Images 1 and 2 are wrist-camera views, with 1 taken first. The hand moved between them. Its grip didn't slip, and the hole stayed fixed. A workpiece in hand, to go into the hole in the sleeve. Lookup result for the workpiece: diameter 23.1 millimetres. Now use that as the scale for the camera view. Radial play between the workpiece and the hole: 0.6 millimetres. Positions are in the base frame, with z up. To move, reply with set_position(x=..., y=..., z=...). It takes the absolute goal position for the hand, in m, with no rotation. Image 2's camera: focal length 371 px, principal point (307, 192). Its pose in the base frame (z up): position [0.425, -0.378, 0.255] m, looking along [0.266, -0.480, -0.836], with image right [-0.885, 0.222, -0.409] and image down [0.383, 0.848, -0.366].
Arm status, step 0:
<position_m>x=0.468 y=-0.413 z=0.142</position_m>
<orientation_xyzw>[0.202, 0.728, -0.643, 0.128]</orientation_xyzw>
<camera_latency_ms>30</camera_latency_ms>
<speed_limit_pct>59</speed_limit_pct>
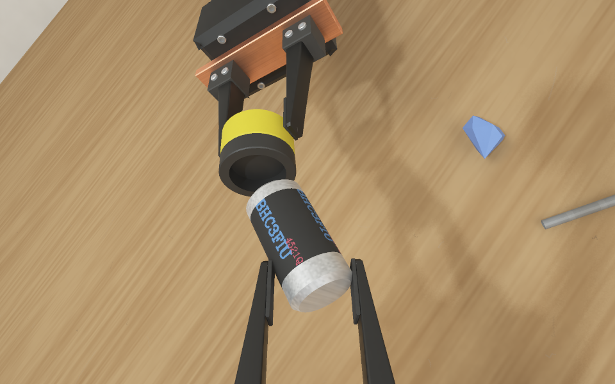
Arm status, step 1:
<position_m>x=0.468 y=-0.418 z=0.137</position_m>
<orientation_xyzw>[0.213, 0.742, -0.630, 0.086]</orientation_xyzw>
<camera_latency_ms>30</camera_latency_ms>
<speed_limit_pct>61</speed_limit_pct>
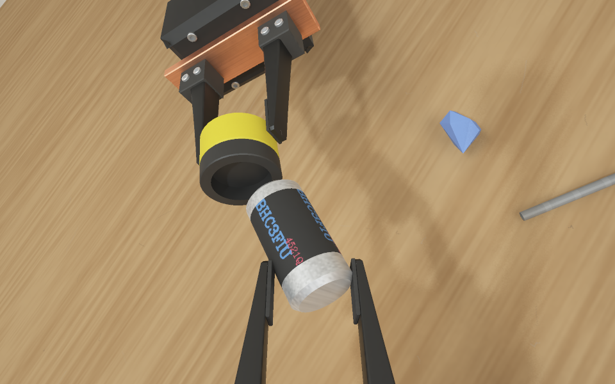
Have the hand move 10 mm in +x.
set_position(x=0.478, y=-0.418, z=0.137)
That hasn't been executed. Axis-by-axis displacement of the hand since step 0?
x=0.000 y=-0.005 z=-0.005
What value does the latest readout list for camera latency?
30 ms
